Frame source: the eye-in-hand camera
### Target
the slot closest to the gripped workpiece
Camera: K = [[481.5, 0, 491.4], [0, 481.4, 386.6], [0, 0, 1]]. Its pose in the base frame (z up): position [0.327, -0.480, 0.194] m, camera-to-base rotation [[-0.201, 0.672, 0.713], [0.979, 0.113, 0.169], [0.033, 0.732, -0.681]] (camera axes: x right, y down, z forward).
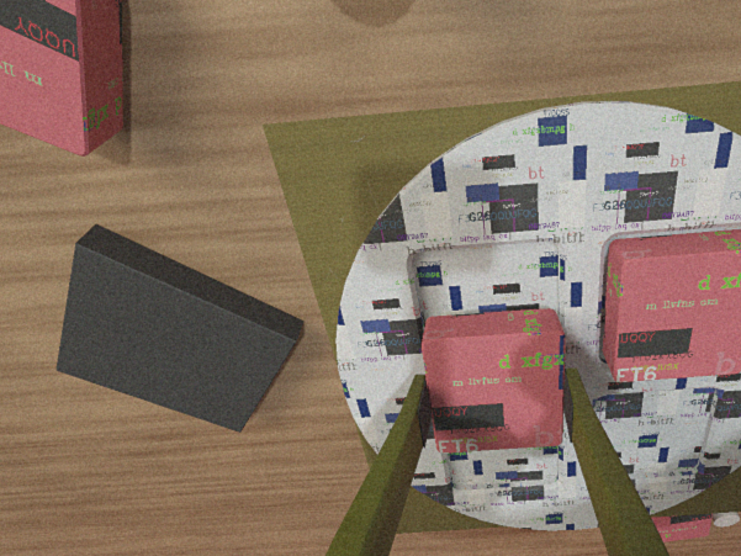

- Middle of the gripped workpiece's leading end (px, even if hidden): [494, 368]
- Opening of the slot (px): [490, 316]
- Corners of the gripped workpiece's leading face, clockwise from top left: [427, 317], [554, 309], [553, 414], [441, 421]
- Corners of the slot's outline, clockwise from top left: [408, 254], [560, 241], [559, 369], [431, 378]
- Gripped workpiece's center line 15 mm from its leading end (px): [495, 385]
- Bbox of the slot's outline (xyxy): [408, 241, 560, 378]
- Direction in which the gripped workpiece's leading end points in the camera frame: [-0.04, -0.52, 0.86]
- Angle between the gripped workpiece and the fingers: 4 deg
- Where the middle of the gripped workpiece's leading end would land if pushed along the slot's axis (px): [494, 361]

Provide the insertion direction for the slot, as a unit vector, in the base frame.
[0.20, 0.06, -0.98]

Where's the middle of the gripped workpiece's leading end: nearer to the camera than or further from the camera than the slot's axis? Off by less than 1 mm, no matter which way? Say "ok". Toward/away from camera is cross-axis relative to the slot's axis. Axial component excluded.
Further

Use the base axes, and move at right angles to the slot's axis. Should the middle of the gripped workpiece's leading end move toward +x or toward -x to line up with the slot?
-x

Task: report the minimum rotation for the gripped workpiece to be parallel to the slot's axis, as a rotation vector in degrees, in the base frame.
[0, 4, 0]

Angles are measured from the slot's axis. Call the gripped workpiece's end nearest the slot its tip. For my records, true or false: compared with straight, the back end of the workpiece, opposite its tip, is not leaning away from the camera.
True

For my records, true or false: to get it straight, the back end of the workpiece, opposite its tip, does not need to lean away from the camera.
False

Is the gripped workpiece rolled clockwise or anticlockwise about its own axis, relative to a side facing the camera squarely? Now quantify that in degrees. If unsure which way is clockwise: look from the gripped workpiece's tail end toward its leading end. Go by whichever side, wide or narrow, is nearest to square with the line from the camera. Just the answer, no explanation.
1 deg clockwise
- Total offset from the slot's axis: 24 mm
